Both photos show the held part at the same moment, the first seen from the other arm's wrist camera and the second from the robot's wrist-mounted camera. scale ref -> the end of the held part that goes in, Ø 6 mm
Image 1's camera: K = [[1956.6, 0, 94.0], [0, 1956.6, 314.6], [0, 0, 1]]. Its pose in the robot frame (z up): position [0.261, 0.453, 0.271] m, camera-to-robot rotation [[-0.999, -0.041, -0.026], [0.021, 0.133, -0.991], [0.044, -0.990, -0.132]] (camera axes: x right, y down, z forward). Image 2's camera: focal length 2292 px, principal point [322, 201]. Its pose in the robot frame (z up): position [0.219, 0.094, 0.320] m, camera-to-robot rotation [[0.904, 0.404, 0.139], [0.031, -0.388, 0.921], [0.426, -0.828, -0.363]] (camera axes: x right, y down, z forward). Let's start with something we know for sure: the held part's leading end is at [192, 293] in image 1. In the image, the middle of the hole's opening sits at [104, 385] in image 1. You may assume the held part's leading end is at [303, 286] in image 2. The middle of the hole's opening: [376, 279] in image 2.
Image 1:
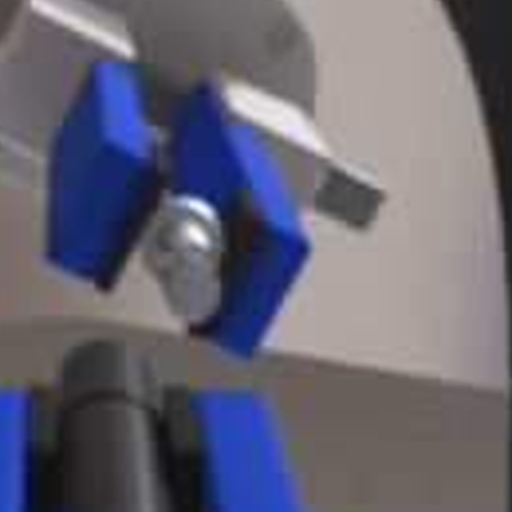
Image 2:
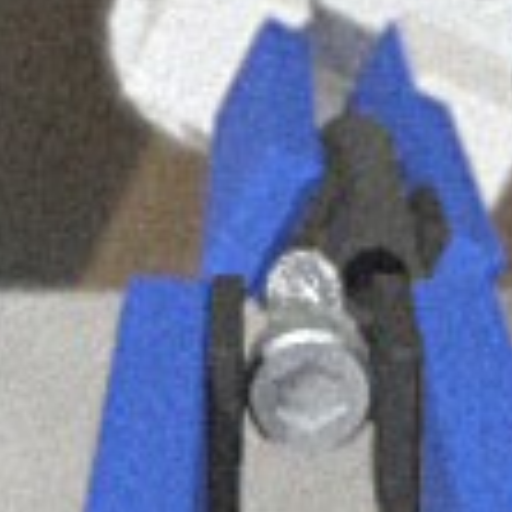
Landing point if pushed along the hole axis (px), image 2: [298, 210]
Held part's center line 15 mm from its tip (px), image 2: [307, 348]
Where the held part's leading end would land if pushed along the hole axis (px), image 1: [207, 358]
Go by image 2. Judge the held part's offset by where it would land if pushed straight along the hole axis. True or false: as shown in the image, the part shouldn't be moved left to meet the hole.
True
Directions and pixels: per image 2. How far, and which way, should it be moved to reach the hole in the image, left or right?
6 mm right
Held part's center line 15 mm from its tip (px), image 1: [183, 258]
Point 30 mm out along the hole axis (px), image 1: [99, 298]
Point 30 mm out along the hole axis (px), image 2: [395, 396]
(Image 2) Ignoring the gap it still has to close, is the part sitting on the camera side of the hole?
Yes
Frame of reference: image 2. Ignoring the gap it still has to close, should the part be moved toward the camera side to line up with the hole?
No
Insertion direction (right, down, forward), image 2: [-0.03, -0.27, 0.96]
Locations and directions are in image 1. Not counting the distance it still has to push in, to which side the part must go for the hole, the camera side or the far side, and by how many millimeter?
To the far side, 1 mm.
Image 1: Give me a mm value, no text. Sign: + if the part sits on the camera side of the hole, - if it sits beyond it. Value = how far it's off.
1
